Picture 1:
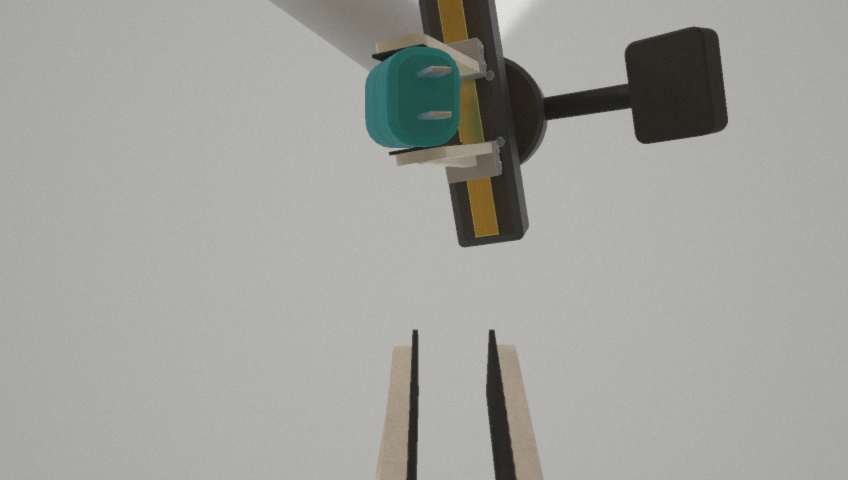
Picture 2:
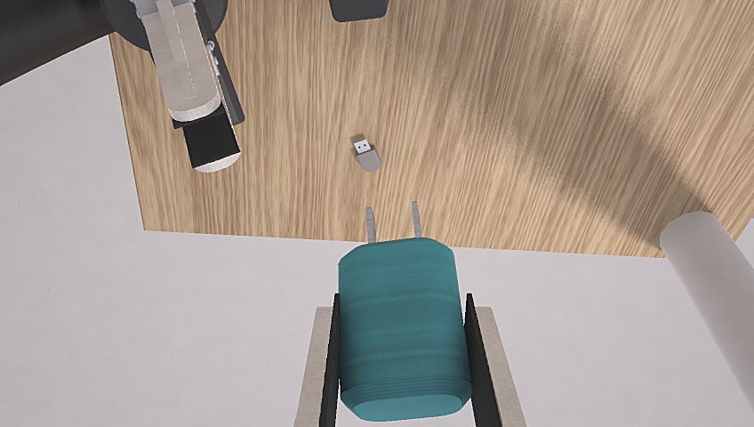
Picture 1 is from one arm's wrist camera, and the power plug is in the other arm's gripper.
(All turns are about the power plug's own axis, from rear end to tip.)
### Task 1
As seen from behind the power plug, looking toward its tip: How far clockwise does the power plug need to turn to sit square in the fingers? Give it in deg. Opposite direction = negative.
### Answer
9
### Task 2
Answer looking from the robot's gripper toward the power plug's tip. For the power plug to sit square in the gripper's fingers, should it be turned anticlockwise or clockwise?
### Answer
clockwise
